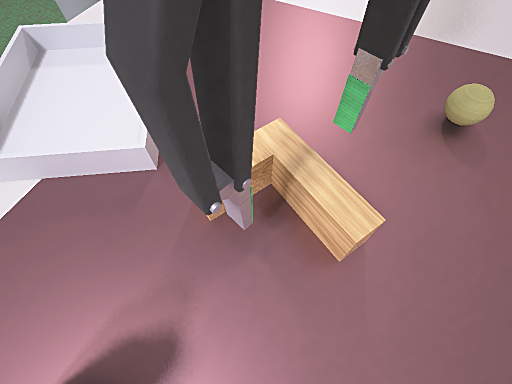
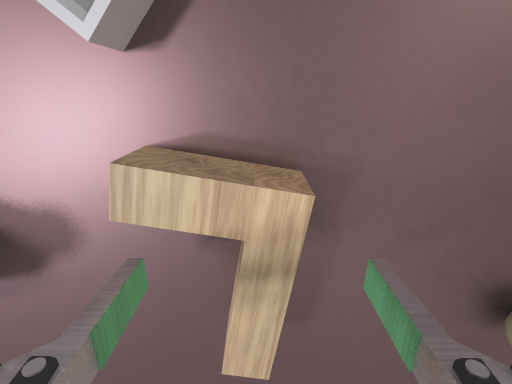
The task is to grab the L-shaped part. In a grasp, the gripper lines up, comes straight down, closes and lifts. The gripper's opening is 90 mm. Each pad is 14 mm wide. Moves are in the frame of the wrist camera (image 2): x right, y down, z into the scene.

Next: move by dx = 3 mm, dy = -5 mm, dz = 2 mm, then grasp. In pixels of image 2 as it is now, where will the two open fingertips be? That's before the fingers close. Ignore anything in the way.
[155, 259] and [370, 260]

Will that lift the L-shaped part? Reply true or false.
true
